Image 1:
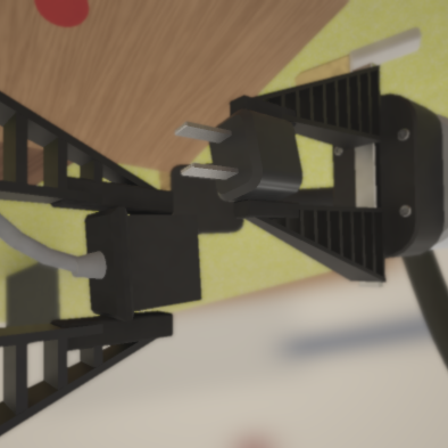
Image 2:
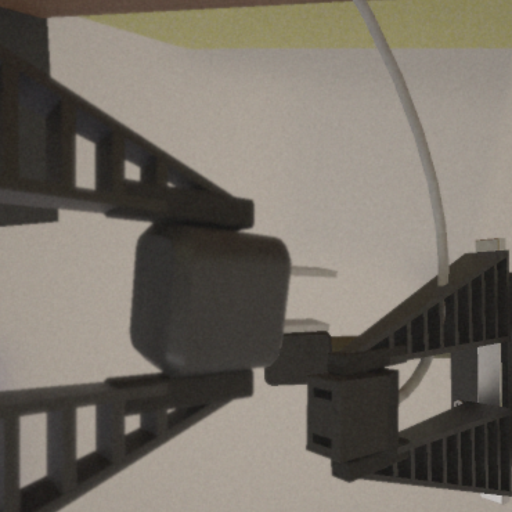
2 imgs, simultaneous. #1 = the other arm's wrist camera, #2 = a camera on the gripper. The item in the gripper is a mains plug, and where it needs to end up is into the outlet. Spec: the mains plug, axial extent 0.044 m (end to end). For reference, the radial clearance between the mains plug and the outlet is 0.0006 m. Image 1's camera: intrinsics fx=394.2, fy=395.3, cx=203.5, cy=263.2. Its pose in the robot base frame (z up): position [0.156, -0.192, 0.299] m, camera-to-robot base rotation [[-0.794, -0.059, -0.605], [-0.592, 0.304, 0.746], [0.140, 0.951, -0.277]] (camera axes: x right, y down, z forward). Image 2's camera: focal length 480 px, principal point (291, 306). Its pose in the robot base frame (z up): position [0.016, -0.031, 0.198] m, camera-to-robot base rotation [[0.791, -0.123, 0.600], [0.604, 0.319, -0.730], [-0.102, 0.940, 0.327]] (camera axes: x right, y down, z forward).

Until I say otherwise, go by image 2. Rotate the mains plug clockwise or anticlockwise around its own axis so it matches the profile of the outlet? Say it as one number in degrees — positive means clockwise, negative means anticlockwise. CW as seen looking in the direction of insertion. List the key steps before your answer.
Across its leading end, its midline runs from (321, 327) to (329, 269)
Matched to the outlet, that would run from (325, 328) to (325, 269)
So it's rolled about 11° clockwise
Answer: -11
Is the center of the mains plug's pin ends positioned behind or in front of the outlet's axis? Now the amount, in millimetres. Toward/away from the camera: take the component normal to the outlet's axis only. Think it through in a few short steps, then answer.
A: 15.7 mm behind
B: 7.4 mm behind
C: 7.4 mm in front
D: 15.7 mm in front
Leading end at (325, 298), outlet at (322, 417)
Gap along the axis ≈ 9.8 mm
Pushed straight in, it lands at (353, 299)
Its miss has a component of 42.5 px toward the viewer
Scale that way ≈ 2.7 px/mm
Offset = 42.5 / 2.7 = 15.7 mm
Answer: D
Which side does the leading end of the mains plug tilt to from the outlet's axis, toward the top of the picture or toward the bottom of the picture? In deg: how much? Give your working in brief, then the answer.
Leading end at (325, 298)
30 mm back along its center line: (217, 297)
If it were straight, that would be at (217, 295)
The difference has a component of 2.3 px toward the bottom of the picture
At about 4.92 px/mm, that's 2.3 / 4.92 = 0.5 mm
Its back end leans asin(0.5 / 30) = 1° that way, so its leading end points toward the top of the picture
Answer: Up, 1°
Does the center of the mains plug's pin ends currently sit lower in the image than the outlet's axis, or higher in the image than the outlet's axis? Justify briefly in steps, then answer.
Leading end at (325, 298), outlet at (322, 417)
Gap along the axis ≈ 9.8 mm
Pushed straight in, it lands at (353, 299)
Its miss has a component of 114.7 px toward the top of the picture
Scale that way ≈ 3.83 px/mm
Offset = 114.7 / 3.83 = 29.9 mm
Answer: Higher
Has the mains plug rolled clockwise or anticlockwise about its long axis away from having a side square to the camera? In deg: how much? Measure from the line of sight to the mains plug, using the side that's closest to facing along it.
Clockwise, 11°
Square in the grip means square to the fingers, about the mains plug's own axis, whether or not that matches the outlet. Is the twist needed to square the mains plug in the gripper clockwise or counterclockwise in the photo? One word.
counterclockwise
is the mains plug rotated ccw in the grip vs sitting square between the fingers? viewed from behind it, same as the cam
no
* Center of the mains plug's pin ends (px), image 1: (183, 148)
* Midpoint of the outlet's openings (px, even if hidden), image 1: (184, 258)
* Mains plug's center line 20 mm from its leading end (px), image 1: (231, 156)
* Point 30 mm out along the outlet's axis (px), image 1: (261, 251)
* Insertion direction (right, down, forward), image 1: [-0.77, 0.07, -0.64]
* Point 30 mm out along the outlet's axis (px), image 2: (227, 435)
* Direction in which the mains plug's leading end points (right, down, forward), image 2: [0.77, -0.01, 0.64]
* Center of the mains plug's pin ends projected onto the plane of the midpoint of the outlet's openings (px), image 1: (155, 144)
